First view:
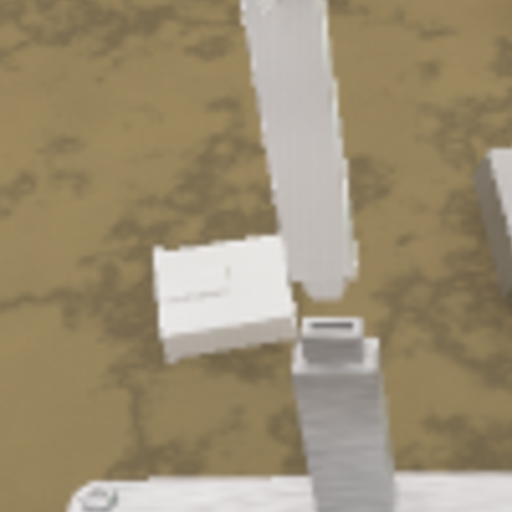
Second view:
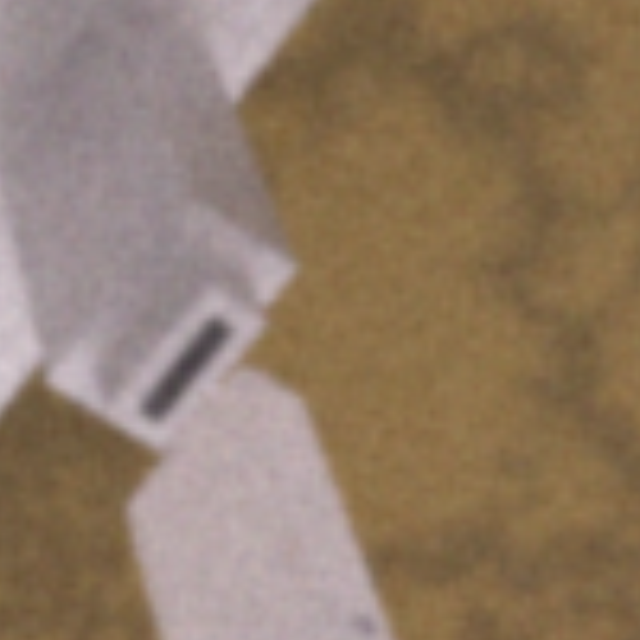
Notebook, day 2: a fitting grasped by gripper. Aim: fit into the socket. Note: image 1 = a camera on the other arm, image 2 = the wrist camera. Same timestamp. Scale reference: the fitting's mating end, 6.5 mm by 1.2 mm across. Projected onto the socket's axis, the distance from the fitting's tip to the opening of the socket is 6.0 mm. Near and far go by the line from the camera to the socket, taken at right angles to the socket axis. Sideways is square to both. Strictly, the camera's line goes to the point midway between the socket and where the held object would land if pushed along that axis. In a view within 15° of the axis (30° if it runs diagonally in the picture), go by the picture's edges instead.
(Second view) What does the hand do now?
It's lined up and straight, so guide it straight in.
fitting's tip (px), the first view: [326, 297]
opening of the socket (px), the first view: [330, 326]
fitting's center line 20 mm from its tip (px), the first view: [311, 192]
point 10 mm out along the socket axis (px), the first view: [323, 277]
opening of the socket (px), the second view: [185, 370]
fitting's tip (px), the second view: [200, 416]
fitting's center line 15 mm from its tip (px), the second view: [240, 540]
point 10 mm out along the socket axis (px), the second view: [210, 447]
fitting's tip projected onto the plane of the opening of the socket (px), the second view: [185, 370]
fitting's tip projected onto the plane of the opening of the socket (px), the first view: [330, 326]
